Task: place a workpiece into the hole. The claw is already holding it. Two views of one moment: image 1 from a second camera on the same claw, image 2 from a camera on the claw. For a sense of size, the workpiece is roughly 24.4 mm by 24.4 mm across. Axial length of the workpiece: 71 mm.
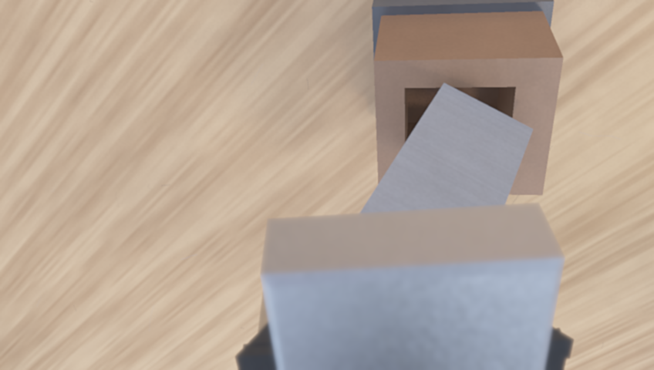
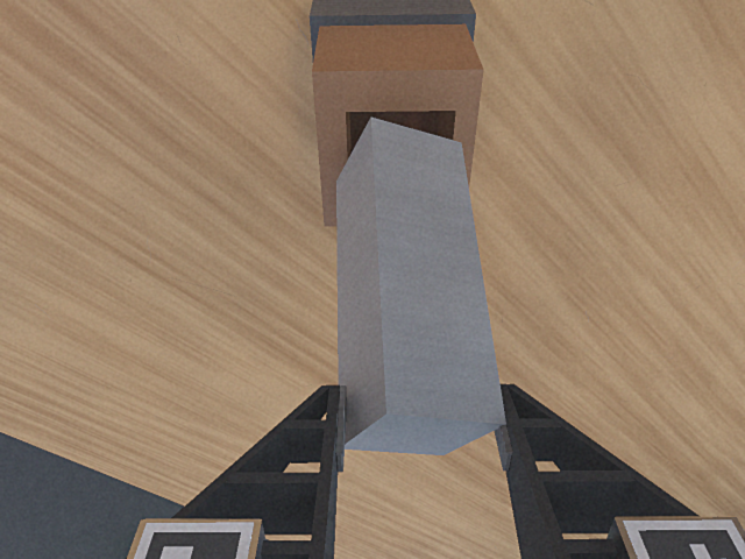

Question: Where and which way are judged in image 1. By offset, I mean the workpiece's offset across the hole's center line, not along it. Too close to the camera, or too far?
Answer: Too close.
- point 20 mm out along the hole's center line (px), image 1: (460, 176)
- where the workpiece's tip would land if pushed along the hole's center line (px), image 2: (395, 152)
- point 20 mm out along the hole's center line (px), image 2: (403, 202)

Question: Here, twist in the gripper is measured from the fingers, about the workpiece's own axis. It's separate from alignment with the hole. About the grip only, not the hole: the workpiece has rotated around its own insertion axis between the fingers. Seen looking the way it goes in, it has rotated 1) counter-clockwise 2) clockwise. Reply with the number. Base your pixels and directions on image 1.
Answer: 2

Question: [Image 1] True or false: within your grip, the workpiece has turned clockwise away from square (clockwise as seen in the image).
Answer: True
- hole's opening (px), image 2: (399, 160)
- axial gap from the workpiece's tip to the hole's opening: 5 mm

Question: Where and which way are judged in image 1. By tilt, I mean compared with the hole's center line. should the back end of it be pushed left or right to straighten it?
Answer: right

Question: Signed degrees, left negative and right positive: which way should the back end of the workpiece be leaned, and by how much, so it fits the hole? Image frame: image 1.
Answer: +18°
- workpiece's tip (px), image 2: (396, 162)
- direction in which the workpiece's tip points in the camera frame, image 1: [0.42, -0.56, 0.71]
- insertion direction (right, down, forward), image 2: [-0.01, -0.67, 0.75]
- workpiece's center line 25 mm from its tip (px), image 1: (438, 196)

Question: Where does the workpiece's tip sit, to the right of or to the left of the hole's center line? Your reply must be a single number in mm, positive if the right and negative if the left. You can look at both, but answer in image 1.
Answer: 2
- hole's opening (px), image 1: (457, 134)

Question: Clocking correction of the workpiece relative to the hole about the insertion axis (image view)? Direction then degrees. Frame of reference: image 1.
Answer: CCW 23 deg
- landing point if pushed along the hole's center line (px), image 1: (466, 131)
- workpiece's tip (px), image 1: (467, 141)
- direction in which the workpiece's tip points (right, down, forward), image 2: [-0.04, -0.86, 0.51]
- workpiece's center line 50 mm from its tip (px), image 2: (410, 339)

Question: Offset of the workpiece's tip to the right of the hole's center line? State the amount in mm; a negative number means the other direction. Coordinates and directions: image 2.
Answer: -1

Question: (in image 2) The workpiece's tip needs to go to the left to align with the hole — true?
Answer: no
